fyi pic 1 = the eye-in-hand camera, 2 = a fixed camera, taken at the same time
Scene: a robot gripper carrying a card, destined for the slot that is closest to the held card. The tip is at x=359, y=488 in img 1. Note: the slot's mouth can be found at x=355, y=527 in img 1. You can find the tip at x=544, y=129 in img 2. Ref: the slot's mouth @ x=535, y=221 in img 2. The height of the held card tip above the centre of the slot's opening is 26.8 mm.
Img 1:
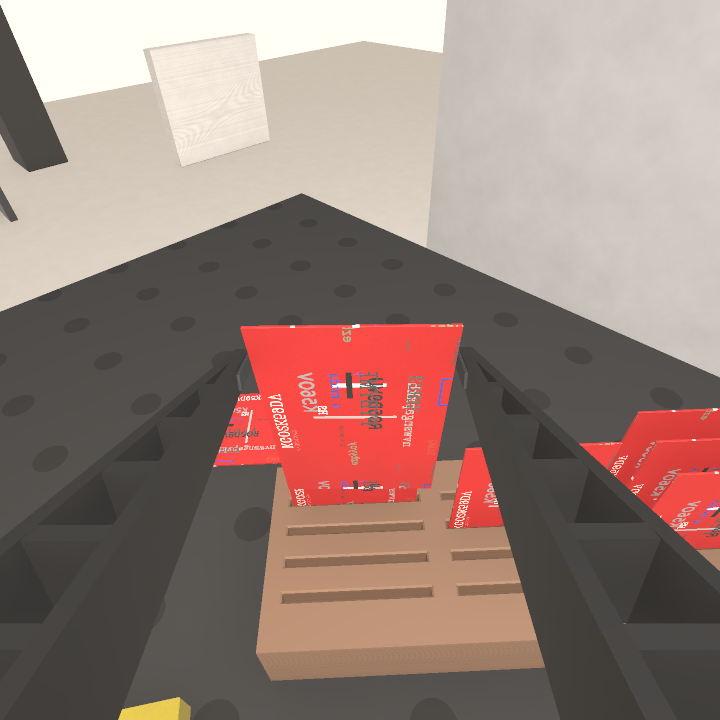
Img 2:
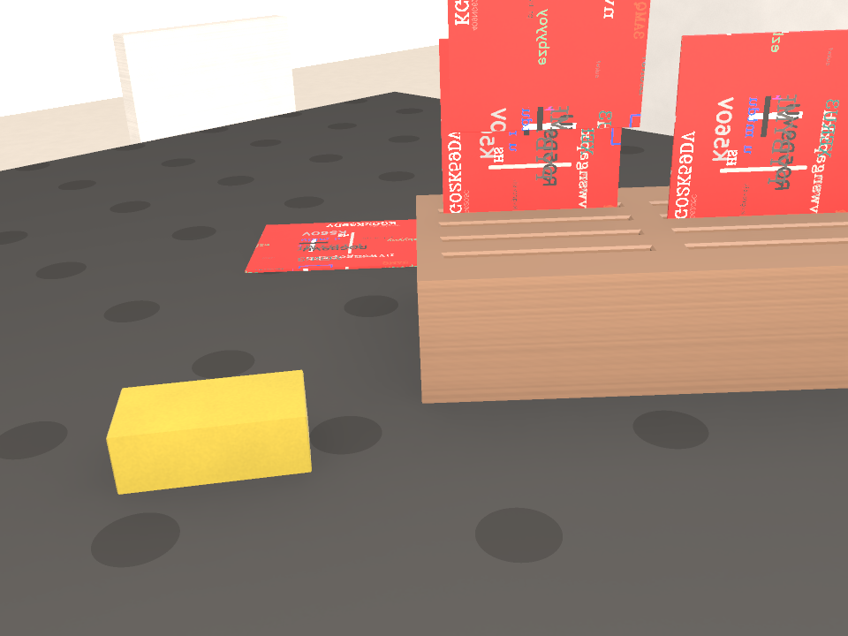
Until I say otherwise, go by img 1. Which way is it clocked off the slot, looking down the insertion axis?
Clockwise
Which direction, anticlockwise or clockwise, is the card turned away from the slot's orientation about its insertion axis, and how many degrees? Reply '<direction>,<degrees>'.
clockwise,2
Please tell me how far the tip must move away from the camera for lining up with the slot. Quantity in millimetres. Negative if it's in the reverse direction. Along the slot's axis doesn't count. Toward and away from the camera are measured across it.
-2
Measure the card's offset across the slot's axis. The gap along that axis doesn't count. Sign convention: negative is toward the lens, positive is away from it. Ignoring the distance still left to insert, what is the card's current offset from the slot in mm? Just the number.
2
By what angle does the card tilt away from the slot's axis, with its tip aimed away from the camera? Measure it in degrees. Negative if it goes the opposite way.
+6
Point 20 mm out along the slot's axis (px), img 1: x=353, y=502
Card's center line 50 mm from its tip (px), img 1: x=355, y=411
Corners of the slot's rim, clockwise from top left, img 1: x=287, y=527, x=422, y=521, x=423, y=528, x=287, y=534
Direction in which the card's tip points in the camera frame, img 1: [0.02, 0.66, 0.75]
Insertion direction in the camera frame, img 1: [0.02, 0.73, 0.68]
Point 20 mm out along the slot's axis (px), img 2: x=536, y=154
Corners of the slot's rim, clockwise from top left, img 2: x=440, y=223, x=628, y=216, x=631, y=219, x=441, y=226
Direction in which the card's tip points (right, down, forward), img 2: [0.04, 0.87, 0.50]
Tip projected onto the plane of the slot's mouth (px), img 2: x=542, y=218
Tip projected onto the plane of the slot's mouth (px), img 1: x=361, y=523
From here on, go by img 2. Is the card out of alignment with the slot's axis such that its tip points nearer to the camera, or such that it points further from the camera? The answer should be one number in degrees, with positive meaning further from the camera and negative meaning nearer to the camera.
+6
